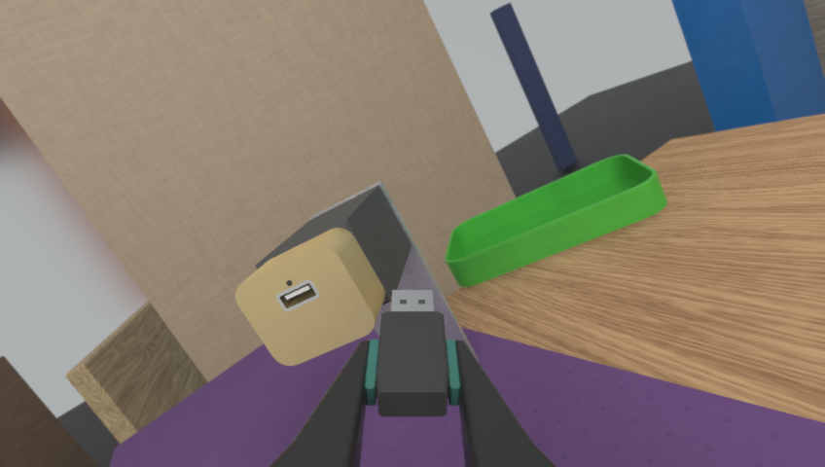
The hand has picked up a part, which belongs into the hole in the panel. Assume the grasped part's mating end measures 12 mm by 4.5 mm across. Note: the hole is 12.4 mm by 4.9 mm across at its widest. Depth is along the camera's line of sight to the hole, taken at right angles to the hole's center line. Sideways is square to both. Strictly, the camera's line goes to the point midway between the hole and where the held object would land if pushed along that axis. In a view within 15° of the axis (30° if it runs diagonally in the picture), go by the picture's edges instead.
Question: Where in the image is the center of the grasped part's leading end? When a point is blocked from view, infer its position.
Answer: [412, 295]

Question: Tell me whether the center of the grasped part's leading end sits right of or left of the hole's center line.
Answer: Right

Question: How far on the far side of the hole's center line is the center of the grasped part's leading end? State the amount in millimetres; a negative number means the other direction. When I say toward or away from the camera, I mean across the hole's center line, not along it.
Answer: -25.2

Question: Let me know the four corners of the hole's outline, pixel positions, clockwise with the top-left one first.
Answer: [278, 296], [309, 282], [316, 294], [286, 308]

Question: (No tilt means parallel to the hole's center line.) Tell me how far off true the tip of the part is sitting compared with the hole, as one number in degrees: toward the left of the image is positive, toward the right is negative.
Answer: 11°

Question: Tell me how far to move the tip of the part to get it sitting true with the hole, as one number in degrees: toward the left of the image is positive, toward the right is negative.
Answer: -11°

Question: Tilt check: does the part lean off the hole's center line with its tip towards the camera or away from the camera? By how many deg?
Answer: Towards, 9 degrees

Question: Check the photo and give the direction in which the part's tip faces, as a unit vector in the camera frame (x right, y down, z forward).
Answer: [0.00, -0.51, 0.86]

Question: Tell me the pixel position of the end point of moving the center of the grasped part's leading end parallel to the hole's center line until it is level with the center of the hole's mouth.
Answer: [415, 281]

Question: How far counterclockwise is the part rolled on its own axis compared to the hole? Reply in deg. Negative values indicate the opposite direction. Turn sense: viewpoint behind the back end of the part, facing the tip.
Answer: -29

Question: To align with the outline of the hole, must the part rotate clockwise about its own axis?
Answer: No

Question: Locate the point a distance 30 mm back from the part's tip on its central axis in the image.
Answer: [412, 375]

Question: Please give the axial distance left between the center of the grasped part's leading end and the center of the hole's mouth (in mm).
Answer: 10.3 mm

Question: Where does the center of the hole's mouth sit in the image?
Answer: [297, 295]

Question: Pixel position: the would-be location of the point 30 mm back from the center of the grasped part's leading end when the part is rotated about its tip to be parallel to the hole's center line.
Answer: [398, 352]

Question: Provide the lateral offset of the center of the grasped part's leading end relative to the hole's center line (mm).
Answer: 40.4 mm
